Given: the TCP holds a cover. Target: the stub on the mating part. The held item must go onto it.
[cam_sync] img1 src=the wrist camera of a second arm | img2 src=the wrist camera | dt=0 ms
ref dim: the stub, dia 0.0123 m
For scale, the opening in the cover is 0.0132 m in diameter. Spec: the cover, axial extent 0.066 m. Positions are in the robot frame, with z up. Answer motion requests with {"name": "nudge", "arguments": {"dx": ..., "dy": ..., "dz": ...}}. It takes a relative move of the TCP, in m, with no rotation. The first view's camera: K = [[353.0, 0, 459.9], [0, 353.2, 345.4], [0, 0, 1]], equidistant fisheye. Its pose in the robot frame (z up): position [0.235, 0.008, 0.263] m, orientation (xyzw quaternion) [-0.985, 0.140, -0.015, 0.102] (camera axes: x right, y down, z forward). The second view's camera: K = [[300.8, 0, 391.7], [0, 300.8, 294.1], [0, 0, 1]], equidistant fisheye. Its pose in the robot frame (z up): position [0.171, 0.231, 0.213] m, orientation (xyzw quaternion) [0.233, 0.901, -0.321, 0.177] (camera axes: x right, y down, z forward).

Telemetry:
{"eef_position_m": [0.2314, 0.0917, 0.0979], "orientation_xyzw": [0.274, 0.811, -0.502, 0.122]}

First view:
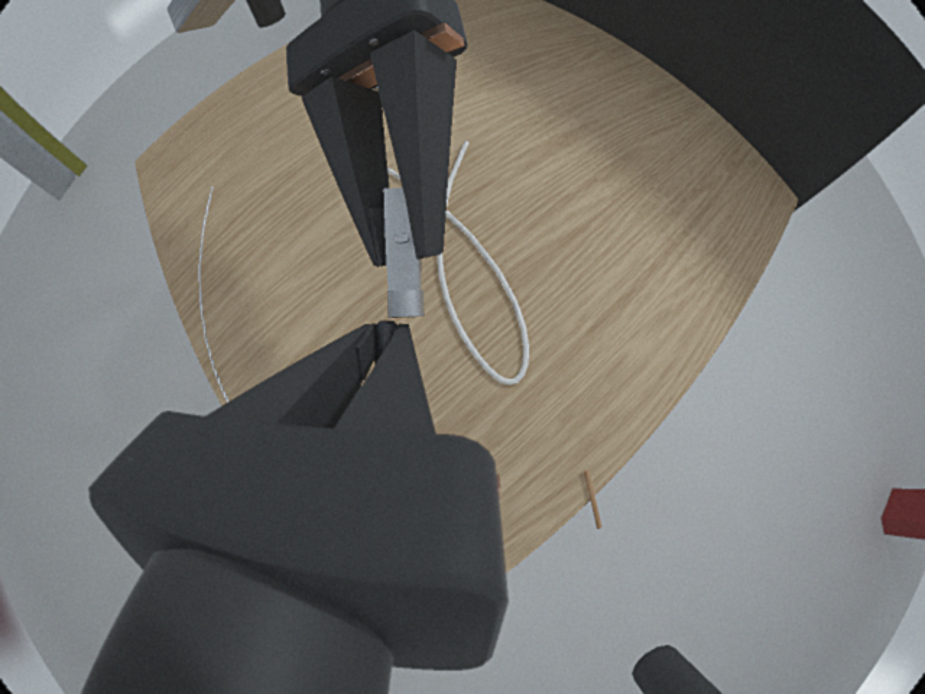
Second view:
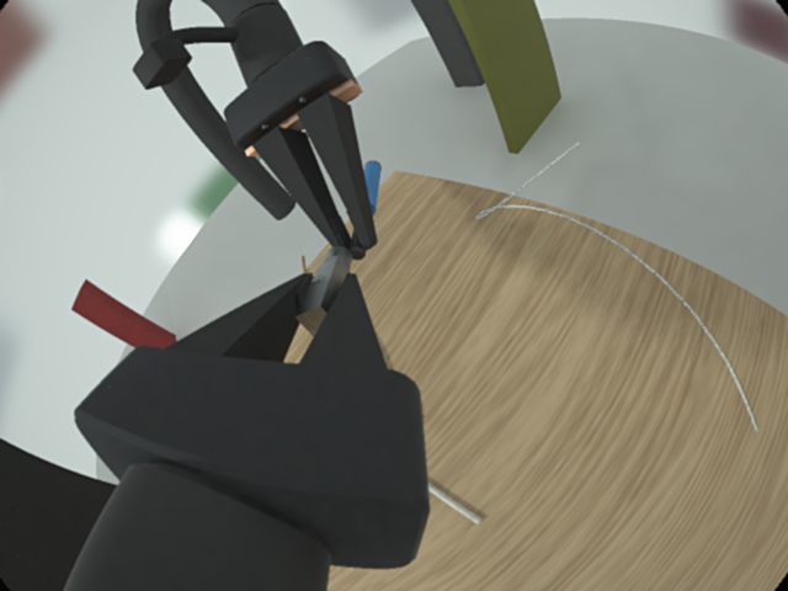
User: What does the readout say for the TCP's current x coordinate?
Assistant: 0.2314
